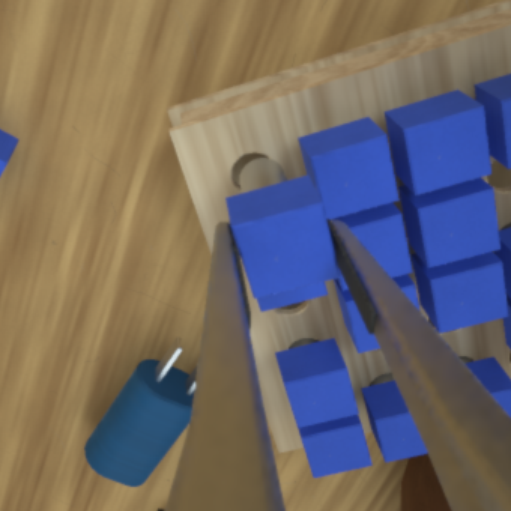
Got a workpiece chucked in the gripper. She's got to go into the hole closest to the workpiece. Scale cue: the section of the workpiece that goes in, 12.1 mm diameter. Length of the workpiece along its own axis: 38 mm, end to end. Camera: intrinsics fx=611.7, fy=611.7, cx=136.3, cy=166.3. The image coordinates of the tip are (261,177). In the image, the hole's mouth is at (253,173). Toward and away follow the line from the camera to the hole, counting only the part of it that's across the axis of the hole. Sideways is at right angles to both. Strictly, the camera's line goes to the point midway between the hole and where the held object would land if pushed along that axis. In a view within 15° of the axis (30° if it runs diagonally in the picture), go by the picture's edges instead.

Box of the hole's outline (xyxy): [232, 153, 274, 192]
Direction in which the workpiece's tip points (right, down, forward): [0.05, -0.41, 0.91]
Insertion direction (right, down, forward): [0.01, -0.41, 0.91]
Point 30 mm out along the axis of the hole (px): (273,224)
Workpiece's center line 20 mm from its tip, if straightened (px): (276,212)
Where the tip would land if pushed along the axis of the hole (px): (254,160)
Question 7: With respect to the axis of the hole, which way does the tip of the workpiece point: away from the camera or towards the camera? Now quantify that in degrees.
1 degree away
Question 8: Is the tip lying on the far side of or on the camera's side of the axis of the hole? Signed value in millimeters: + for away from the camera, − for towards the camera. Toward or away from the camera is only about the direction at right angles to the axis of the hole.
-4
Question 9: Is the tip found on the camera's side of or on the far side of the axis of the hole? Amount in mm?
4 mm to the camera's side
